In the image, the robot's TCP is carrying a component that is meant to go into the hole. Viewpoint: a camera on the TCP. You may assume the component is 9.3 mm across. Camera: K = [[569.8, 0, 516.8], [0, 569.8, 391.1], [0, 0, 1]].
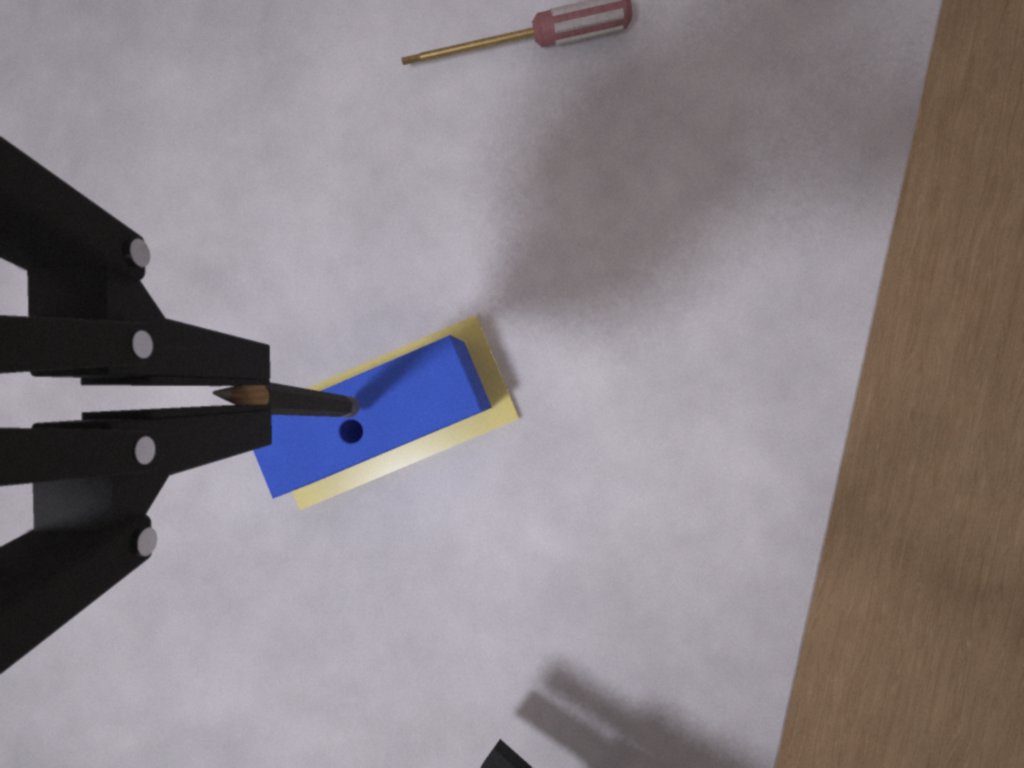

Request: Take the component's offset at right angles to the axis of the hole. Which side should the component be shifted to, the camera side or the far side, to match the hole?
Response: The far side, 4.9 mm.
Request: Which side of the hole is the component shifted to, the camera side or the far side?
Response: The camera side, 4.9 mm.
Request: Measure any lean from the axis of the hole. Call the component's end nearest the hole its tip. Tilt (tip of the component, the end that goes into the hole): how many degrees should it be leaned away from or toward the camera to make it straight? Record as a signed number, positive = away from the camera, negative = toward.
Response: -7°
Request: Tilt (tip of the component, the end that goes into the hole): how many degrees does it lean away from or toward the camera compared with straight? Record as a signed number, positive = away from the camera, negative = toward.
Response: 7°
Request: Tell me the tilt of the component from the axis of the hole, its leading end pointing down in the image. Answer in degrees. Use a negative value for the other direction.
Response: 2
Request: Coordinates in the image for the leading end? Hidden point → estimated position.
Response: [349, 406]
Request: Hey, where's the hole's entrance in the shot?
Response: [350, 431]
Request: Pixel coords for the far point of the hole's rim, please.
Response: [339, 433]
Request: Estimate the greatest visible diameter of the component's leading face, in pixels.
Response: 17 px
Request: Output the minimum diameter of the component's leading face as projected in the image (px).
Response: 16 px
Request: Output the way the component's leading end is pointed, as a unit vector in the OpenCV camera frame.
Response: [-0.04, 0.05, 1.00]
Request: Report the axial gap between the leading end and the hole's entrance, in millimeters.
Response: 10.0 mm
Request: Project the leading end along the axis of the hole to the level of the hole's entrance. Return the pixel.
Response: [357, 406]
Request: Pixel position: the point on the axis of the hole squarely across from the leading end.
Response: [342, 433]
